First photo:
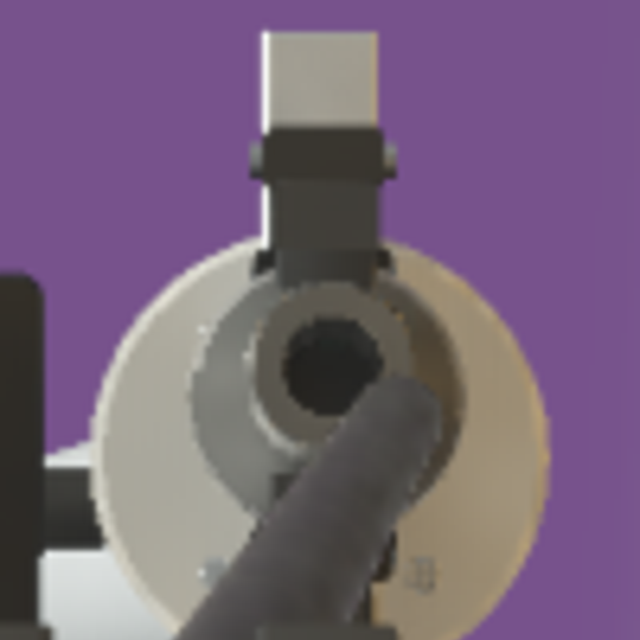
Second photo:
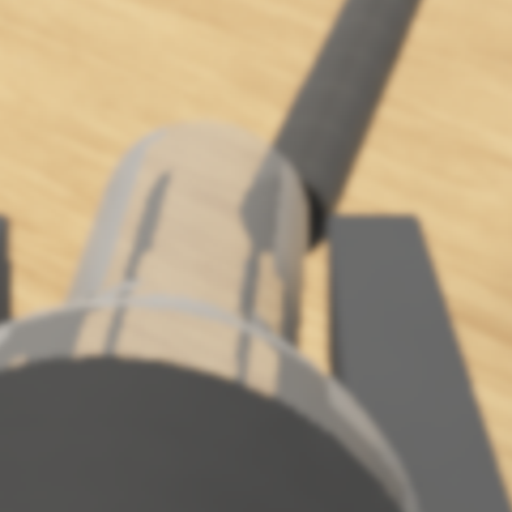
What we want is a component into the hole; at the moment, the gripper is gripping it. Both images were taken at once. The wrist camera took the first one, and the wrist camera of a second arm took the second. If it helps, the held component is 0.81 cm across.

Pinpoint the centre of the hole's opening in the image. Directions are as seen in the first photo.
[332, 366]
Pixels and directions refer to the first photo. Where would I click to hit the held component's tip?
[398, 420]
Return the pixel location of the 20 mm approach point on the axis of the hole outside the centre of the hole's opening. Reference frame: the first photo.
[334, 351]
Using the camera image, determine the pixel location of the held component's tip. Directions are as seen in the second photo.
[285, 217]
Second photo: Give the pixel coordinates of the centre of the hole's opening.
[204, 217]
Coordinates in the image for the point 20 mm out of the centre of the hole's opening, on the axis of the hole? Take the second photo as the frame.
[221, 134]
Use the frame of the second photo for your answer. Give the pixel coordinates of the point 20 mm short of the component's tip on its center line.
[329, 121]
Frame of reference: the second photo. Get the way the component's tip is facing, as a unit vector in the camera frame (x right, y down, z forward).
[-0.22, 0.36, -0.91]
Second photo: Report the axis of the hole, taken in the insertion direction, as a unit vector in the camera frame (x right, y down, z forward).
[-0.04, 0.26, -0.96]
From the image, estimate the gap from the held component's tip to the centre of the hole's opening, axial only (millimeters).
14.9
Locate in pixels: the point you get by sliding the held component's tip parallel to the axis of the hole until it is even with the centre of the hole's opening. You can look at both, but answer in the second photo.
[278, 286]
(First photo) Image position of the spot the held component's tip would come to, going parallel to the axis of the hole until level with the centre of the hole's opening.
[392, 427]
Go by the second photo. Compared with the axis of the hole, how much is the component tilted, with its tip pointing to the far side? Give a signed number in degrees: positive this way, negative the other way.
8
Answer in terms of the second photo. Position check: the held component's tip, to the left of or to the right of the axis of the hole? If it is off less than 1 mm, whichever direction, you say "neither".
right
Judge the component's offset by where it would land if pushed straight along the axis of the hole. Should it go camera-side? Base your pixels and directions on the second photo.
Yes.
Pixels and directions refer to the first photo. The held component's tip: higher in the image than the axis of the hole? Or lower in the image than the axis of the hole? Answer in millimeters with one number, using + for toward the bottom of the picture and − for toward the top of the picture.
5.8
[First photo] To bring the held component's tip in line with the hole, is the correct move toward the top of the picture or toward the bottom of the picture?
up
